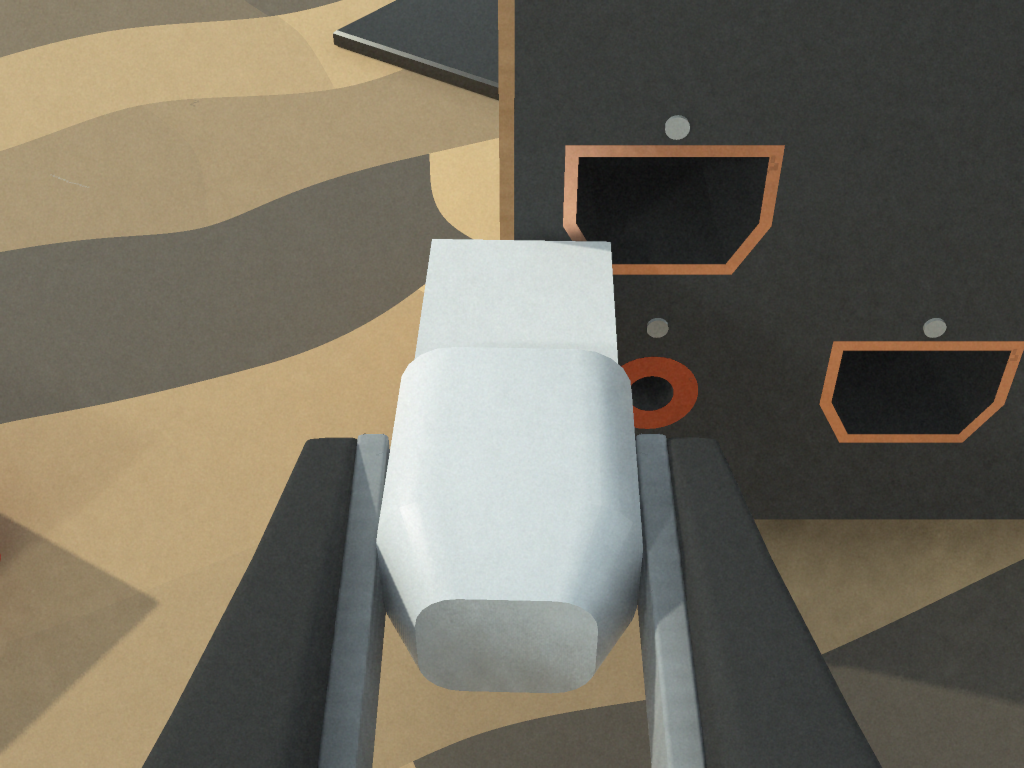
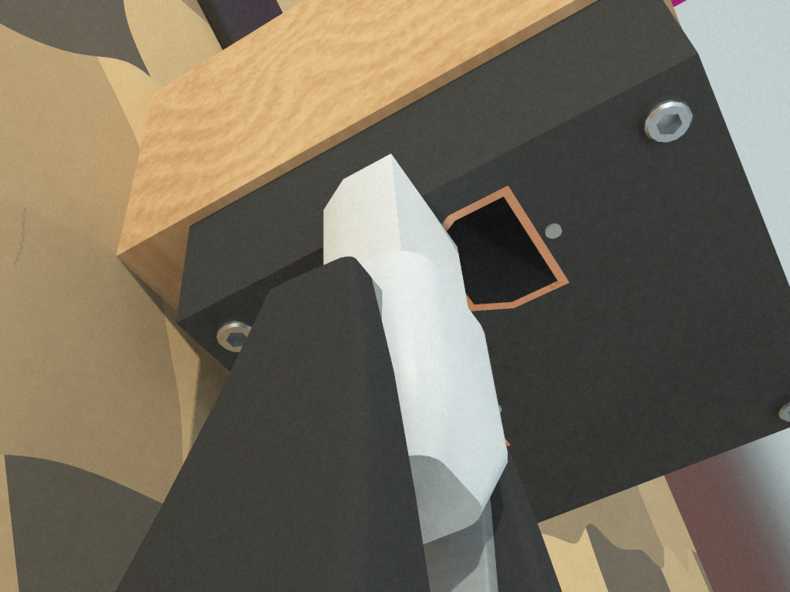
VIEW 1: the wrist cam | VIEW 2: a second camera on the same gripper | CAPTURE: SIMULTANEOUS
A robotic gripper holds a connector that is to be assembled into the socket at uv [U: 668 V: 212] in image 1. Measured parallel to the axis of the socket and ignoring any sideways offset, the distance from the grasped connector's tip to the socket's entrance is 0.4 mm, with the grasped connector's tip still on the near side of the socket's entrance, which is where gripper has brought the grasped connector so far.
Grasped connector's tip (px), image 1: [520, 287]
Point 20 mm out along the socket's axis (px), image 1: [696, 358]
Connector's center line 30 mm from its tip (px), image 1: [510, 536]
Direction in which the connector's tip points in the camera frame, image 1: [0.03, -0.65, 0.76]
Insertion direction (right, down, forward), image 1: [0.00, -0.65, 0.76]
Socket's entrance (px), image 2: [492, 259]
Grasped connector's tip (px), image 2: [386, 220]
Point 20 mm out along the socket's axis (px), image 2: [521, 380]
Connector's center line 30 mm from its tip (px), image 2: [404, 416]
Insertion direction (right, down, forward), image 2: [-0.08, -0.68, 0.73]
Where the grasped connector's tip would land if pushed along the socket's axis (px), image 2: [386, 218]
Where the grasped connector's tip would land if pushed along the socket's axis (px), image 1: [520, 284]

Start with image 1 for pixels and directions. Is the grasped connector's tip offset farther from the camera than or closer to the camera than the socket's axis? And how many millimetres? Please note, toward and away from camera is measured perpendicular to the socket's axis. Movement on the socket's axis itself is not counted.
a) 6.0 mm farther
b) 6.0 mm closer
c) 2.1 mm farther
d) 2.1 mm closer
a

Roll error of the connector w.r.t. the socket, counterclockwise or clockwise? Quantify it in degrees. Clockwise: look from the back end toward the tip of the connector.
0°

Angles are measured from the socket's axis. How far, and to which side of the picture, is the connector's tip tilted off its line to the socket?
2° to the right

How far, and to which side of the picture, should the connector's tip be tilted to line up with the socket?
2° to the left

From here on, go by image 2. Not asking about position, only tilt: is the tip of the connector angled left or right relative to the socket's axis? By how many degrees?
Right, 1°

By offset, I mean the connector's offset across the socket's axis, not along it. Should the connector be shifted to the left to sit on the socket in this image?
No
